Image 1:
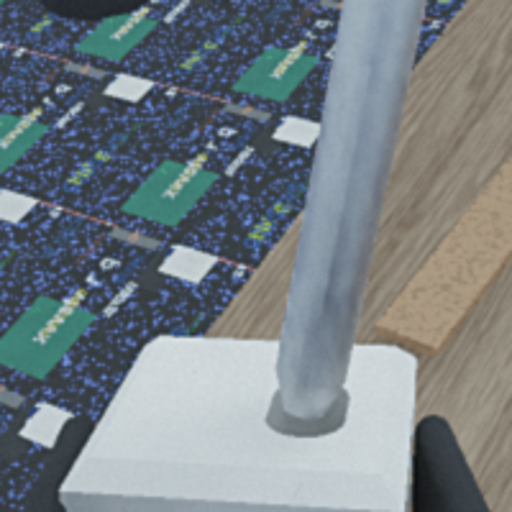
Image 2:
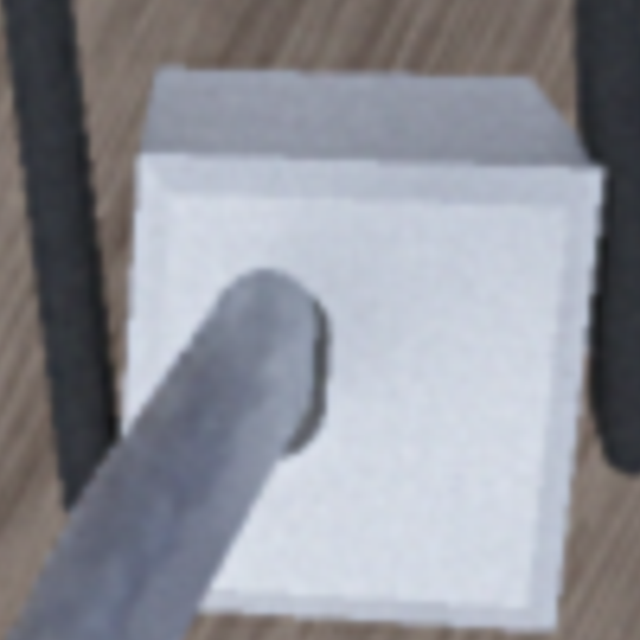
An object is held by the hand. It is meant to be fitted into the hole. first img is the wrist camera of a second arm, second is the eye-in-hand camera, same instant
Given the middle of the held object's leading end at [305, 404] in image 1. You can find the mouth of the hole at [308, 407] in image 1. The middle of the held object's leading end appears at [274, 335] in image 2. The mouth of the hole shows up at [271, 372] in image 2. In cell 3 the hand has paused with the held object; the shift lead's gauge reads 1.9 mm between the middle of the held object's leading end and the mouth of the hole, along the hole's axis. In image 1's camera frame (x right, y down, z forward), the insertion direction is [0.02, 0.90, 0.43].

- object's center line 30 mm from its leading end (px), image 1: [368, 87]
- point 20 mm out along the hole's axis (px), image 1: [308, 211]
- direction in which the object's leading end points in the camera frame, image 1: [-0.17, 0.92, 0.36]
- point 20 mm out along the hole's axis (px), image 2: [275, 439]
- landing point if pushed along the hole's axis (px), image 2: [273, 330]
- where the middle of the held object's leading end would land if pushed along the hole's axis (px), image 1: [305, 421]

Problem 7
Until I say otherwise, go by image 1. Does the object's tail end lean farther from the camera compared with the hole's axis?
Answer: yes

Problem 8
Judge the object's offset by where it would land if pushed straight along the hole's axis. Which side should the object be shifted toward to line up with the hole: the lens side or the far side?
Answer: the far side

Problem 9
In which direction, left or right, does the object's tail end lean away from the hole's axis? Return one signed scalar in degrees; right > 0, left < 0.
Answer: +11

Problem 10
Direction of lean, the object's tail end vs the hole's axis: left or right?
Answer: right

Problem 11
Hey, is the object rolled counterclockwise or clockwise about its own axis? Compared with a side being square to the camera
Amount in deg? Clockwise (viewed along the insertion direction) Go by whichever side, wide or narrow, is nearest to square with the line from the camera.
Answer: clockwise, 1°

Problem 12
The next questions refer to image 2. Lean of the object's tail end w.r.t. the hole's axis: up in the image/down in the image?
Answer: down

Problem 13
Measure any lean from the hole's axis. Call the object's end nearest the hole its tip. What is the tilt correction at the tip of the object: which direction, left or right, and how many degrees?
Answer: Left, 10°

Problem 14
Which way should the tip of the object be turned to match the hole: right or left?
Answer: Left
